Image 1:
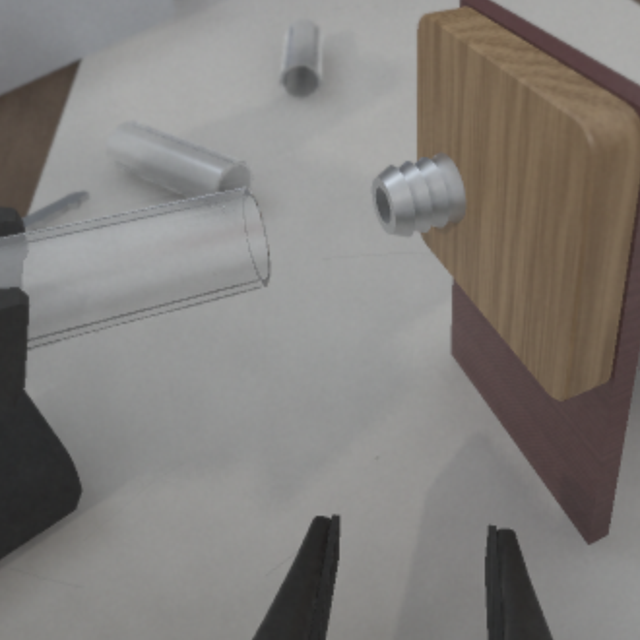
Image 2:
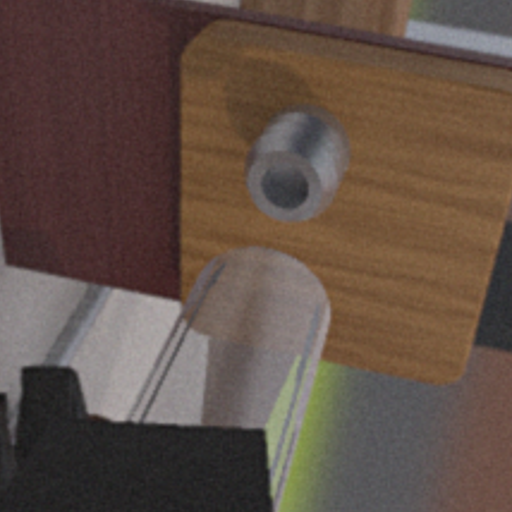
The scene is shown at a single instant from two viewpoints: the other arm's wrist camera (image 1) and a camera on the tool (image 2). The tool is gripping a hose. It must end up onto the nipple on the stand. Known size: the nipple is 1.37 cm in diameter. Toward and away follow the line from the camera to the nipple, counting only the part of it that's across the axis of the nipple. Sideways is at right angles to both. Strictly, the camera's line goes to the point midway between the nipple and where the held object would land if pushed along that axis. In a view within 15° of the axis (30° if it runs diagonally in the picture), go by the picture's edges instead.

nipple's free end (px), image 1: [383, 205]
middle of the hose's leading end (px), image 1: [256, 236]
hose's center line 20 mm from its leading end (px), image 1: [127, 267]
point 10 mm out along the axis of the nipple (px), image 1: [331, 220]
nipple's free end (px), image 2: [284, 187]
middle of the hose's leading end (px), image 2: [262, 306]
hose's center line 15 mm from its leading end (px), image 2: [232, 383]
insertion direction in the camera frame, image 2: [0.20, -0.61, 0.77]
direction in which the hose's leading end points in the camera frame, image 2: [0.16, -0.62, 0.77]
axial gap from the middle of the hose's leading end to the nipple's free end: 24.4 mm
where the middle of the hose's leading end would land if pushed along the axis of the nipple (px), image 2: [306, 214]
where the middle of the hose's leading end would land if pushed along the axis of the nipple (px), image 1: [391, 199]

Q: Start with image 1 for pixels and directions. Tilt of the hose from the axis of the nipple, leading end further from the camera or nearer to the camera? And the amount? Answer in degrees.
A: further, 2°

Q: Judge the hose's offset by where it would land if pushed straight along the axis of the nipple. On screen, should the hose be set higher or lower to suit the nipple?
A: lower

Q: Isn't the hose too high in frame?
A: Yes

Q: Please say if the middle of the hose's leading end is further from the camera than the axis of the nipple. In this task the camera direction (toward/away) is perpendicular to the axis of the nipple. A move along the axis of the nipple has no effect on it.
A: no

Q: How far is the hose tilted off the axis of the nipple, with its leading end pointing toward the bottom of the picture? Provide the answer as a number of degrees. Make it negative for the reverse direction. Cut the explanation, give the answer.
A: 2

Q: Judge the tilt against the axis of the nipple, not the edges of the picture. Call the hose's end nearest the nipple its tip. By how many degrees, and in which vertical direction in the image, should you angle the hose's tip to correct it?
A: 2° up
